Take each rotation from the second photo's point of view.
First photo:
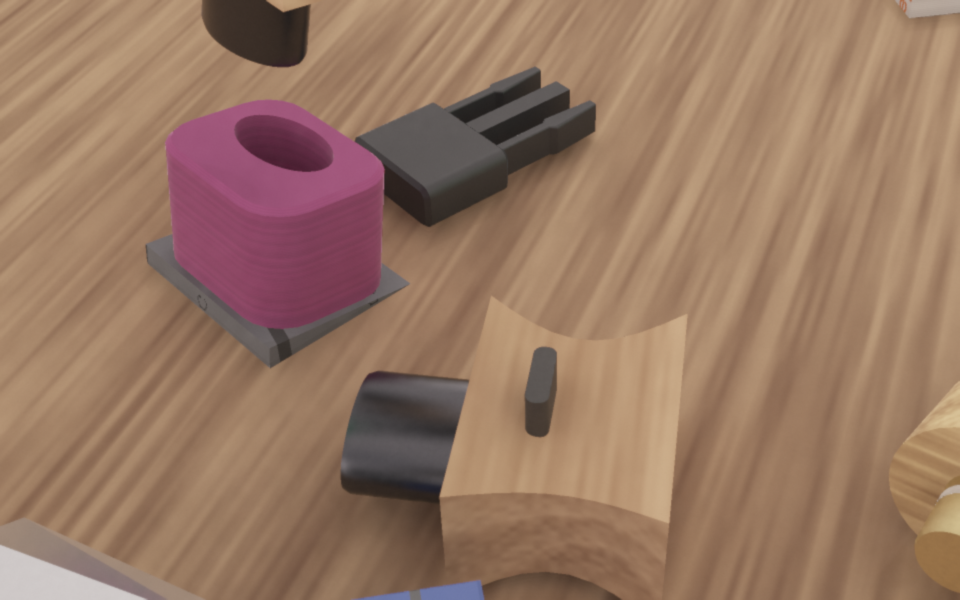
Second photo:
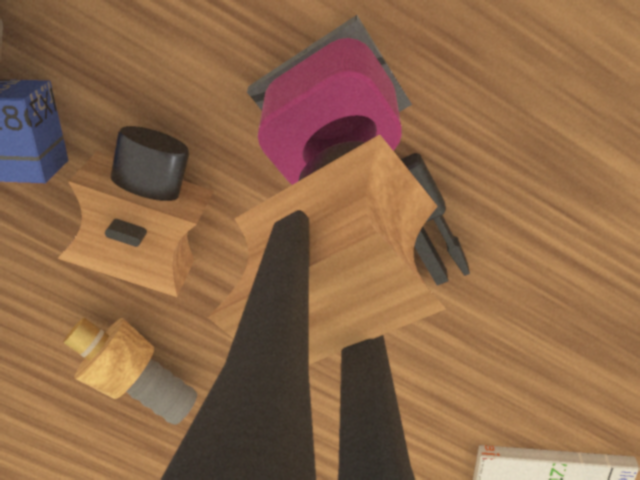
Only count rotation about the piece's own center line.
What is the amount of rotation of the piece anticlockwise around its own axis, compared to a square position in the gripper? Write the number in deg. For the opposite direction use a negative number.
3
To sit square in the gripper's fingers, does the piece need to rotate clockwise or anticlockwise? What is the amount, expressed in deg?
clockwise, 3 deg
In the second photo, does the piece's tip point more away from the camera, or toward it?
away
